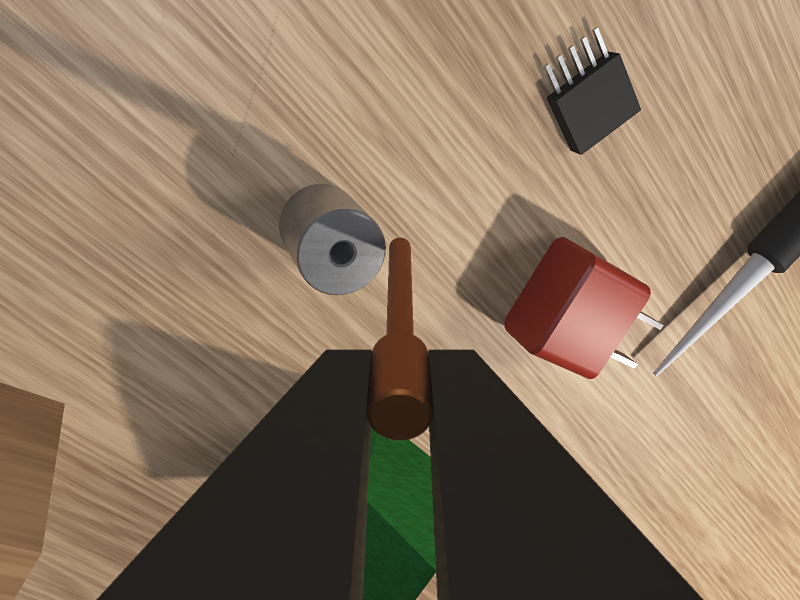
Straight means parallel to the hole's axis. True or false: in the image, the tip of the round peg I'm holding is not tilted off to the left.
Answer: True
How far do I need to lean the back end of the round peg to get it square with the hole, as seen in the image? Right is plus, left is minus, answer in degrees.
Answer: 19°
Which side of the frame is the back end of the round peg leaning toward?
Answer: Left
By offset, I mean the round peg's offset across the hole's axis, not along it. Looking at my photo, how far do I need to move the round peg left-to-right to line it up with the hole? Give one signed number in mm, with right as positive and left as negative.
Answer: -12 mm
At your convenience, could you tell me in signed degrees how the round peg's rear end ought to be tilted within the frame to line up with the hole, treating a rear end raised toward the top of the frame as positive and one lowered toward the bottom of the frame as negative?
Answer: +3°
